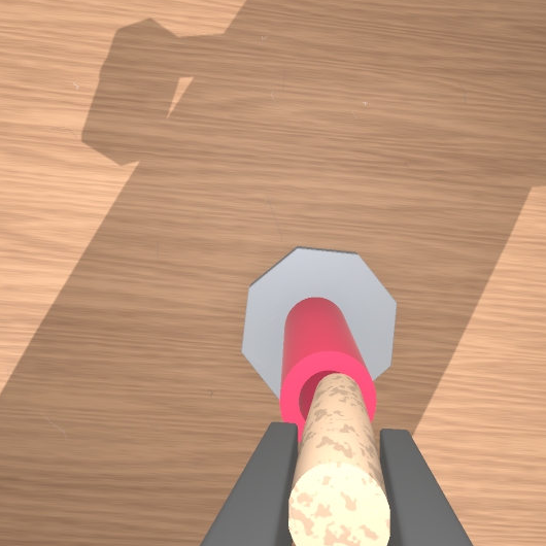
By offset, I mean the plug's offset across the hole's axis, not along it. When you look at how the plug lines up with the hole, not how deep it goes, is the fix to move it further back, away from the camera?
Yes

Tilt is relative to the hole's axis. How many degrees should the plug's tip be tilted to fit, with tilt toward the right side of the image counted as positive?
-7°

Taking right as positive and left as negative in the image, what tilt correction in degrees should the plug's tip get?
-7°

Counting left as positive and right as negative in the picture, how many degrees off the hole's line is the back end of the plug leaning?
7°

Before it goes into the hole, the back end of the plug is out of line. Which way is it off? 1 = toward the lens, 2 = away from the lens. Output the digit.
1

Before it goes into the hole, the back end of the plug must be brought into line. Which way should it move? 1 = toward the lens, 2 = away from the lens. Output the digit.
2

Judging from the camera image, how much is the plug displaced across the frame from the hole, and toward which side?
3 mm toward the right

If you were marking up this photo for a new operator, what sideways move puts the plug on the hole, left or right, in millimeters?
Left, 3 mm
